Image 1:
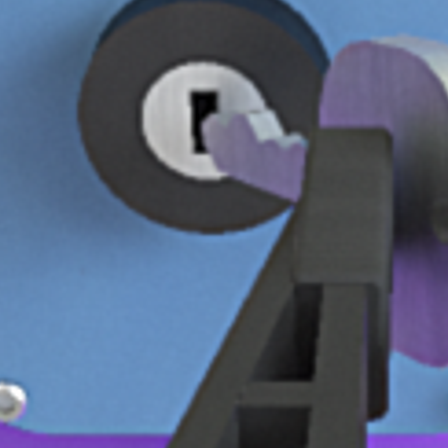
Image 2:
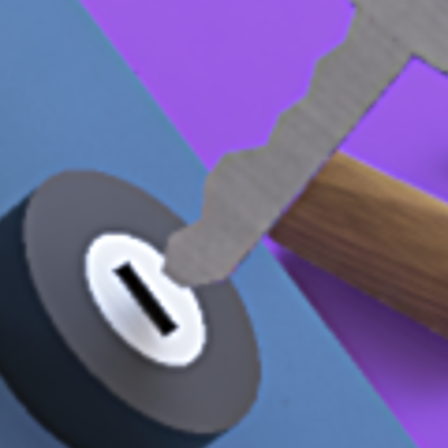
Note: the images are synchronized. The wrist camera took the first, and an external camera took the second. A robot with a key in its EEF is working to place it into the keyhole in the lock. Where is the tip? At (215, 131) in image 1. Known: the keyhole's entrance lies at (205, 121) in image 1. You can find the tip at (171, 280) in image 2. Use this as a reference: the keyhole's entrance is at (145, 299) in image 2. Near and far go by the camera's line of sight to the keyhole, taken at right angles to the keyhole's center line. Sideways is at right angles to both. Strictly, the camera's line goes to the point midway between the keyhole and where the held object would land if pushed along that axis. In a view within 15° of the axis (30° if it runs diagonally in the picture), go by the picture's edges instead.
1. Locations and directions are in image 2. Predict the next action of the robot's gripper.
Swing the key's tail end 11° down in the image and 31° toward the camera, pivoting on its tip. Shift the key 1.2 mm toward the camera. Then slide it straight in.
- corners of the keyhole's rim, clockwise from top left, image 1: (189, 88), (218, 88), (221, 153), (192, 153)
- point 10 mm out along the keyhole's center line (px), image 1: (195, 161)
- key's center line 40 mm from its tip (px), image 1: (403, 195)
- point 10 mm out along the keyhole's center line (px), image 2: (222, 238)
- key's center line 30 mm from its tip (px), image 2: (394, 15)
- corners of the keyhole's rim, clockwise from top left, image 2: (111, 270), (127, 260), (179, 328), (163, 339)
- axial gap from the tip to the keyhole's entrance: 2.4 mm
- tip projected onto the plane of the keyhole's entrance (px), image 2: (152, 295)
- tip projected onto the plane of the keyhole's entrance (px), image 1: (217, 121)
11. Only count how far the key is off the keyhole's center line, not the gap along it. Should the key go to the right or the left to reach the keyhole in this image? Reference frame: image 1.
The left
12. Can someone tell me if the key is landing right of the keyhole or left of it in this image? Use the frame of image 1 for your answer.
It's landing right of it.
